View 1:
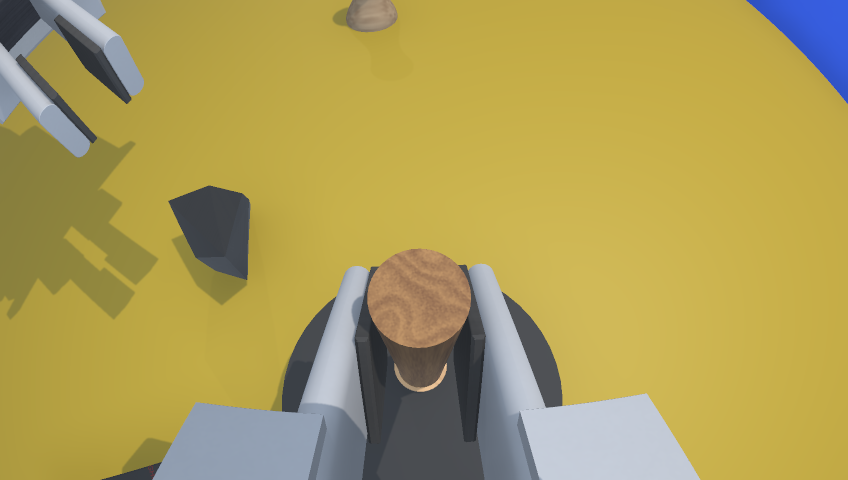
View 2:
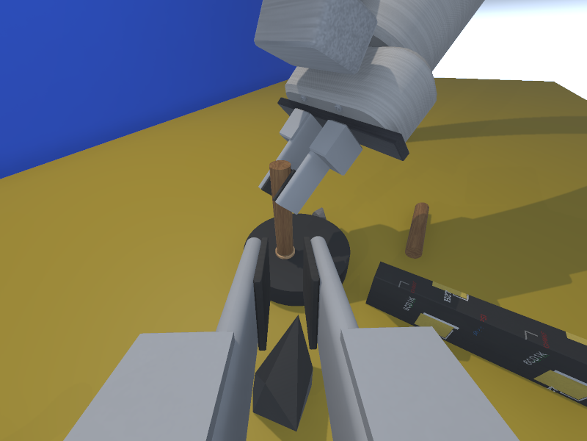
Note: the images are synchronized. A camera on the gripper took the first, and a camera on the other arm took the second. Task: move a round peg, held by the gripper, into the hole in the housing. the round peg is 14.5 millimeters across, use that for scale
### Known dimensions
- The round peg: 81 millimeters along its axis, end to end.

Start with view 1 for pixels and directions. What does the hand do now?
It's lined up and straight, so guide it straight in.
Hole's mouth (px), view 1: (420, 365)
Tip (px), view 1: (420, 365)
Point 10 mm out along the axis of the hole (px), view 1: (420, 361)
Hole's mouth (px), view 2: (285, 250)
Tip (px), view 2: (285, 249)
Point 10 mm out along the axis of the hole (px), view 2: (284, 242)
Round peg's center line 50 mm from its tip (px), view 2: (282, 202)
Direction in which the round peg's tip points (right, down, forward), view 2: [0.03, 0.77, 0.64]
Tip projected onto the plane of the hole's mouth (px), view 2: (285, 249)
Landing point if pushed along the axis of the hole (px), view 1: (420, 365)
